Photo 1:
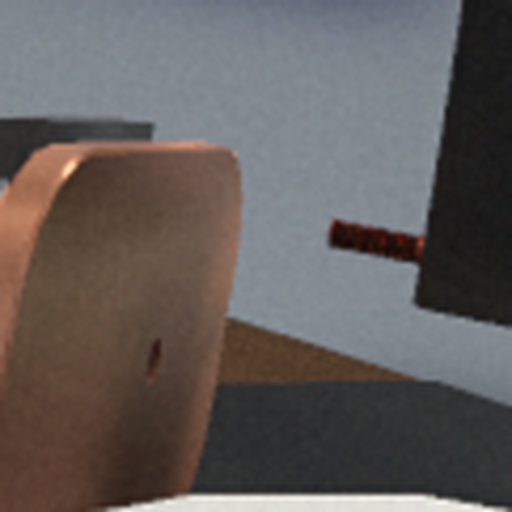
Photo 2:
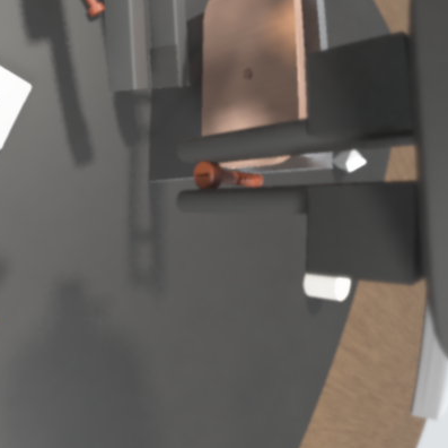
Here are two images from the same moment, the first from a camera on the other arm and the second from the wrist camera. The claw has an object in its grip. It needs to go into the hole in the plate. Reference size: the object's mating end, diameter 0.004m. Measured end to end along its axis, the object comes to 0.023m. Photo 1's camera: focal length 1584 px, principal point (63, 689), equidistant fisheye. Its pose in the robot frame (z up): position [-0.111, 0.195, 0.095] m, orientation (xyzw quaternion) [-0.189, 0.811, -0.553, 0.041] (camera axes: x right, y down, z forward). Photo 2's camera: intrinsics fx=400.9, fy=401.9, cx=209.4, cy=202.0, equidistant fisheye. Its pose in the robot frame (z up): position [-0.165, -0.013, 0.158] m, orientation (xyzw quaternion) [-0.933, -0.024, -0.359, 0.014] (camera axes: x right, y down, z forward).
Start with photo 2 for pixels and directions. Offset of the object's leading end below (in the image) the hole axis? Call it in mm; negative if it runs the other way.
32.8

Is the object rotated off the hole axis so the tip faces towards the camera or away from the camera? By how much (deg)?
away, 1 degree

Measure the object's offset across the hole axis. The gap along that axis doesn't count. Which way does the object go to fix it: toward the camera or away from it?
Away from the camera, 25.0 mm.
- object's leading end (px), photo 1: (330, 233)
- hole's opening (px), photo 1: (154, 360)
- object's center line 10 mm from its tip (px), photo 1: (409, 248)
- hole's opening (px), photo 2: (247, 74)
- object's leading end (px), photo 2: (257, 180)
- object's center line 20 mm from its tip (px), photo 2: (209, 175)
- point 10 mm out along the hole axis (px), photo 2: (227, 67)
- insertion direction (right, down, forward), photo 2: [0.74, 0.02, 0.67]
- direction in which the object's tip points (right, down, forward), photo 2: [0.73, 0.02, 0.68]
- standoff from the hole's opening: 9.8 mm
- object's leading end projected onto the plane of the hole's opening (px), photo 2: (277, 182)
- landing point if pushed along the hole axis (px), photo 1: (254, 218)

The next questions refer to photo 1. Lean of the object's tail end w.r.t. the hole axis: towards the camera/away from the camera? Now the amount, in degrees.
0 degrees
